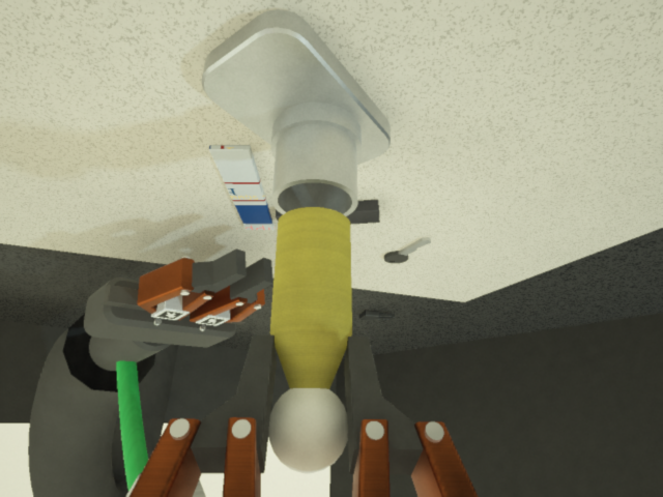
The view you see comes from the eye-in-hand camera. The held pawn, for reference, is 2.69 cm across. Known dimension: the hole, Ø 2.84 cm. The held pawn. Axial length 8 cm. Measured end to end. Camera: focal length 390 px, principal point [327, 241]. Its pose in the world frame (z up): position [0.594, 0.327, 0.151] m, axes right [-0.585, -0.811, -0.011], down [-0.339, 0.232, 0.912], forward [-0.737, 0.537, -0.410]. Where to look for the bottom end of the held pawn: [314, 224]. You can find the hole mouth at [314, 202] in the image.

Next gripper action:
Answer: It's lined up and straight, so push it straight in.
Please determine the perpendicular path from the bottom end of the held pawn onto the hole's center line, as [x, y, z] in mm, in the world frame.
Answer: [0.0, 0.0, 0.0]
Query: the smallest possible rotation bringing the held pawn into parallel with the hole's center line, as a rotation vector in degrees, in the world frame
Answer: [0, 0, 0]
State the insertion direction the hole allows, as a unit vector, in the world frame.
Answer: [0.00, 0.00, -1.00]
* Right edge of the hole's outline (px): [351, 204]
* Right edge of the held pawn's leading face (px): [349, 225]
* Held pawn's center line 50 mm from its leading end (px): [310, 364]
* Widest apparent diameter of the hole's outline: 74 px
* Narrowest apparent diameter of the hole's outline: 37 px
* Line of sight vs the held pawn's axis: 63 degrees
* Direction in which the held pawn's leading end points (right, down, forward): [0.01, -0.91, 0.41]
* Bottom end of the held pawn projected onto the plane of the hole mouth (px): [314, 202]
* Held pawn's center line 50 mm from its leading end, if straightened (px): [310, 364]
